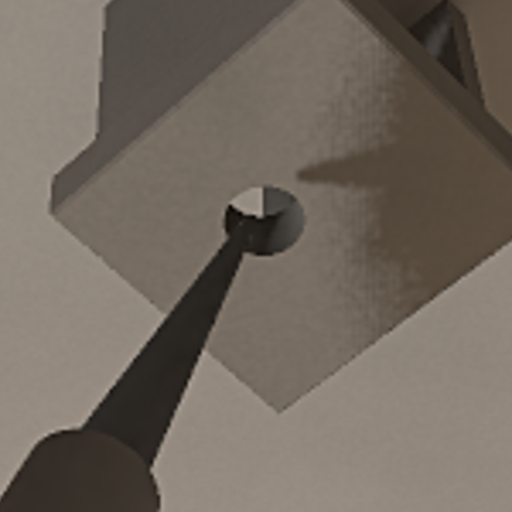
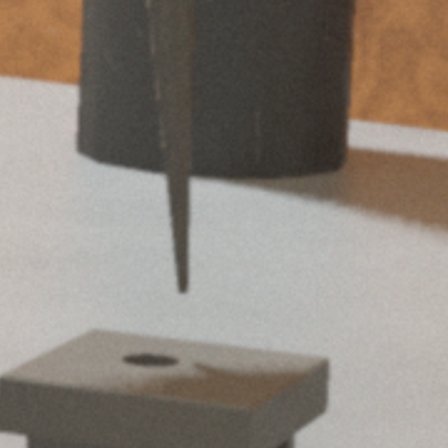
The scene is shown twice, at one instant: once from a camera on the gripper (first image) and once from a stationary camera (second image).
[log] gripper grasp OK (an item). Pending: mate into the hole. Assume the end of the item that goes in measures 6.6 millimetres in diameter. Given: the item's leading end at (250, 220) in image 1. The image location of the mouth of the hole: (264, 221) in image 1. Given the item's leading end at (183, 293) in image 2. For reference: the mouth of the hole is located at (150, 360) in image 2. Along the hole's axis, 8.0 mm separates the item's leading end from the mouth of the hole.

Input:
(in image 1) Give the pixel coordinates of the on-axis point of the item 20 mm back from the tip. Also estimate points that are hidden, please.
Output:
(182, 336)

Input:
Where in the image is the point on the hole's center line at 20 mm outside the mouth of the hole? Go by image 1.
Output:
(270, 345)

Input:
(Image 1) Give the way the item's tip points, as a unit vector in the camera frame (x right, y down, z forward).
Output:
[0.37, -0.56, 0.74]

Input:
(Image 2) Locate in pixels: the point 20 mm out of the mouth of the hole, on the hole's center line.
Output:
(158, 203)

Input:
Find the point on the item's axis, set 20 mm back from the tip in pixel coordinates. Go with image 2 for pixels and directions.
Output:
(176, 136)

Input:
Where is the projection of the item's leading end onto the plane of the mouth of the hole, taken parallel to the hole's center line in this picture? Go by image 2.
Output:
(180, 355)

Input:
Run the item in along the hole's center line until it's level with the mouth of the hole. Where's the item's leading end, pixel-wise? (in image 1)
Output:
(248, 174)

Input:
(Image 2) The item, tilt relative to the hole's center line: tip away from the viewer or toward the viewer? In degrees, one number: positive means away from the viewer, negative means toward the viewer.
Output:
-16

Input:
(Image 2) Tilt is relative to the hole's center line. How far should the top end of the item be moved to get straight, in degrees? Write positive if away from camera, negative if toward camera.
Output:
-16°

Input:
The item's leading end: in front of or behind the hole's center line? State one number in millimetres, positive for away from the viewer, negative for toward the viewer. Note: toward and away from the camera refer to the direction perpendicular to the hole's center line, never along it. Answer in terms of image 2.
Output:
3.5

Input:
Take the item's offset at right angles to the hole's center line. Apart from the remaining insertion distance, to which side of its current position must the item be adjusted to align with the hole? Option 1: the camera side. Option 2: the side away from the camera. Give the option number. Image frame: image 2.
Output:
1

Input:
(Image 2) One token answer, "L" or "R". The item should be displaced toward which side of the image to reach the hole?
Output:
L

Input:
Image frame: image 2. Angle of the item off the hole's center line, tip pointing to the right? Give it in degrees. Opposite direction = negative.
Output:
5

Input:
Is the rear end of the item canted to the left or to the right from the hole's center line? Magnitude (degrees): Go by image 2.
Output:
5° left

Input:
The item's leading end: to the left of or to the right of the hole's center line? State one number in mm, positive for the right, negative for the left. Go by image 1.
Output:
-1.2
